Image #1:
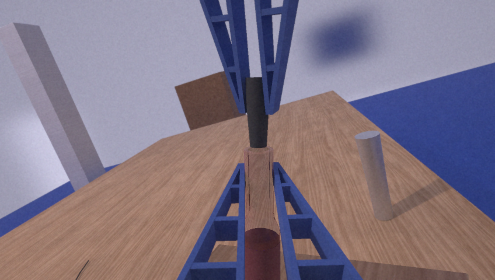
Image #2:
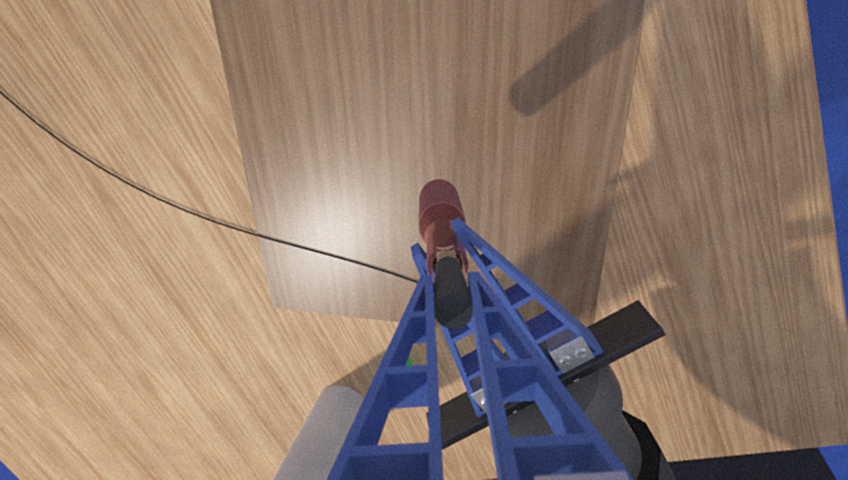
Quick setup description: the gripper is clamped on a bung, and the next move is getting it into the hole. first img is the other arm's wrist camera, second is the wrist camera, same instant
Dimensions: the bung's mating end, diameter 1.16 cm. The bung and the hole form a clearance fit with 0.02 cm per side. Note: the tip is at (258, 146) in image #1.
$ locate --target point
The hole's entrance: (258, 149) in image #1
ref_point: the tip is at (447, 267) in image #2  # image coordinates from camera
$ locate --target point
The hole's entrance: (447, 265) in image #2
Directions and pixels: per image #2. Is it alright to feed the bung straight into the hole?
Yes. It's lined up and straight, so slide it straight in.
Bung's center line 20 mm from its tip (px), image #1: (257, 109)
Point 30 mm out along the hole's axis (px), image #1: (257, 93)
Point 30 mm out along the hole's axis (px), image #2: (452, 299)
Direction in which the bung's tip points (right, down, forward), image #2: [-0.01, -0.32, 0.95]
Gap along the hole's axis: 1.7 mm
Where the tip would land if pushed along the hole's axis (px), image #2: (447, 265)
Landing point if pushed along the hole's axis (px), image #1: (258, 149)
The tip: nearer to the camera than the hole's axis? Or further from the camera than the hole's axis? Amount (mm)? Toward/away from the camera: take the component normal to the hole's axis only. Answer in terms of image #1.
0.0 mm
